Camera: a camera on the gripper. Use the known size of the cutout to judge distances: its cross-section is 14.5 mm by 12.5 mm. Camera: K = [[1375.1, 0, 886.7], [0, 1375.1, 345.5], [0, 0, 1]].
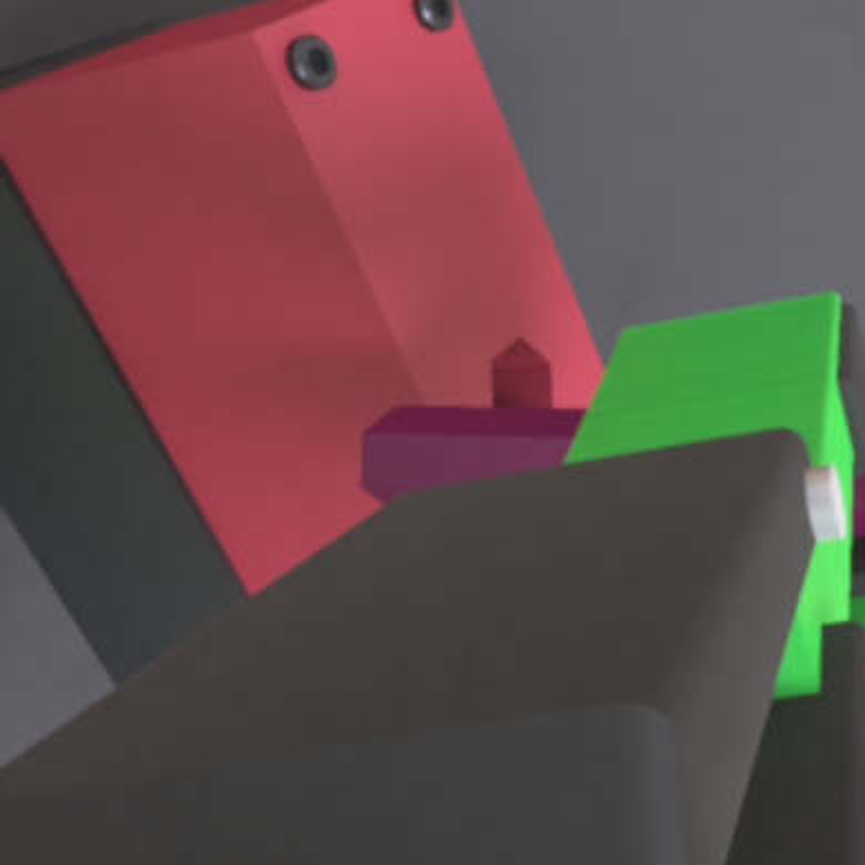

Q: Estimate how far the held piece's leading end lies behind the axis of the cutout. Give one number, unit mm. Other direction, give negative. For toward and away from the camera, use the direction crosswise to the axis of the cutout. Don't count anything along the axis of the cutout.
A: -27.6
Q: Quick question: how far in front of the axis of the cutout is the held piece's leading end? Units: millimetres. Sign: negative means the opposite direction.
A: 27.6
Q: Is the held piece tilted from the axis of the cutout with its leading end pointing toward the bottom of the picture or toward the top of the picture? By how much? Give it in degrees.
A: up, 5°
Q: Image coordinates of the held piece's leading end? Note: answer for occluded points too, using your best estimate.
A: (395, 458)
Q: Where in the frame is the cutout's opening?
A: (522, 388)
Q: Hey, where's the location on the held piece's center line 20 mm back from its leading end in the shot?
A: (535, 463)
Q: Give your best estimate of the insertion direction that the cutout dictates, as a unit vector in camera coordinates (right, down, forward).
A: [-0.91, 0.08, 0.42]
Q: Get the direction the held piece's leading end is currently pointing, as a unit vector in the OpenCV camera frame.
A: [-0.92, 0.01, 0.39]
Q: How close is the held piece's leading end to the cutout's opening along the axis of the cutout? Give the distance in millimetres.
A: 3.3 mm
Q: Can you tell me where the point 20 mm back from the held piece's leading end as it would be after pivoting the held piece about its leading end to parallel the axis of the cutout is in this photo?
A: (530, 449)
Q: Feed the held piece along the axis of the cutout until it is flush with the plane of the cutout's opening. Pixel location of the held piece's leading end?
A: (374, 459)
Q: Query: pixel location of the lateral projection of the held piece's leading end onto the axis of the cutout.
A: (542, 386)
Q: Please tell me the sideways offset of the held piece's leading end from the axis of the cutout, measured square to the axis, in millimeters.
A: 28.6 mm
